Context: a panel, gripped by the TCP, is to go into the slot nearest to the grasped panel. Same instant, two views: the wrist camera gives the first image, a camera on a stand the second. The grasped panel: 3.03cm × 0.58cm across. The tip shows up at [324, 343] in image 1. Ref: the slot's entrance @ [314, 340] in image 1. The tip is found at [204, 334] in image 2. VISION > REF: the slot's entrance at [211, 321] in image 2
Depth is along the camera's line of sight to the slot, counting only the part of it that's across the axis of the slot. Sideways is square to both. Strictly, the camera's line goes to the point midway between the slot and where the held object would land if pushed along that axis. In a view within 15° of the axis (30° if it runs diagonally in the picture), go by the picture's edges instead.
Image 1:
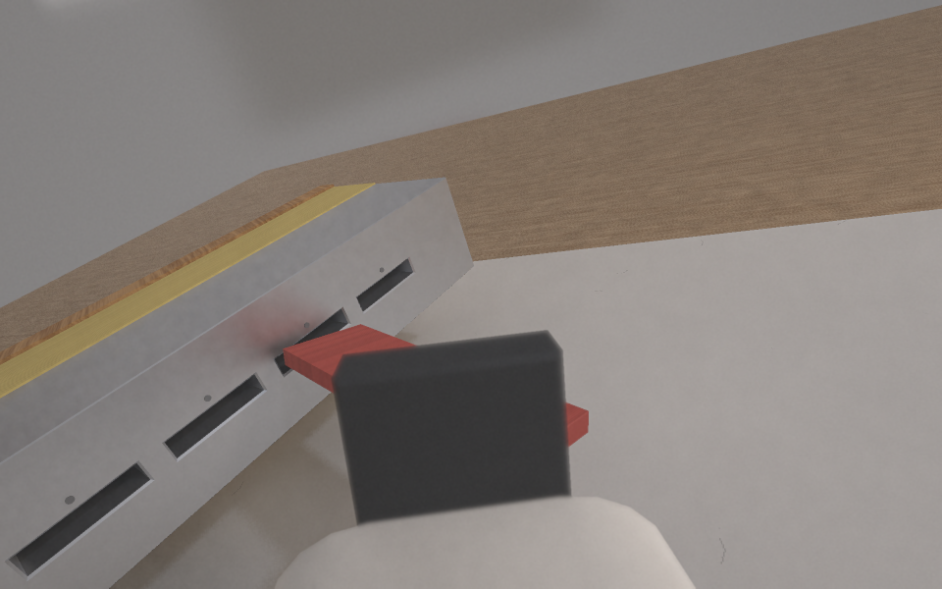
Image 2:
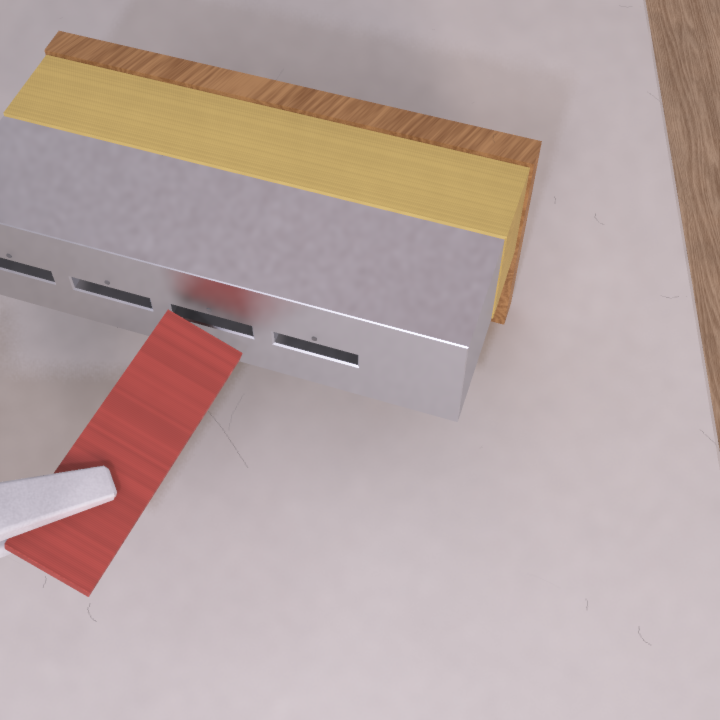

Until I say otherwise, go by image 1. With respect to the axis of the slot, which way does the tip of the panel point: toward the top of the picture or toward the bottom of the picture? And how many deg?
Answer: 7 degrees up

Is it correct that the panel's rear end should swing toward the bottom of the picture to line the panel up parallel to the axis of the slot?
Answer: no

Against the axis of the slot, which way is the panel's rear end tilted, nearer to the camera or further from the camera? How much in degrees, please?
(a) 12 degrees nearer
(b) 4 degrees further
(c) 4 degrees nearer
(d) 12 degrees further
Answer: c

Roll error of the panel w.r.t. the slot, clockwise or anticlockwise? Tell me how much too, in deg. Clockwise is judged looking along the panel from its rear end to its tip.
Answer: 18 degrees clockwise

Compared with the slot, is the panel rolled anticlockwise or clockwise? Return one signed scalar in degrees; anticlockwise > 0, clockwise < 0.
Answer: -18
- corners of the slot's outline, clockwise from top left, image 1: [275, 359], [342, 309], [349, 323], [284, 374]
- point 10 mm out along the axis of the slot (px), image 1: [331, 344]
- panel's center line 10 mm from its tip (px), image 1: [339, 350]
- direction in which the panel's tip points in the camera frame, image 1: [-0.71, -0.17, 0.68]
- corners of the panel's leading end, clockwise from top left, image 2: [168, 309], [242, 352], [240, 359], [166, 316]
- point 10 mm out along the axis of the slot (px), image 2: [200, 342]
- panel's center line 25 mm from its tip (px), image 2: [167, 389]
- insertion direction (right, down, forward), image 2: [0.31, -0.78, 0.54]
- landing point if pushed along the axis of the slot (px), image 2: [211, 321]
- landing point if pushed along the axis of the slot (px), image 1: [314, 341]
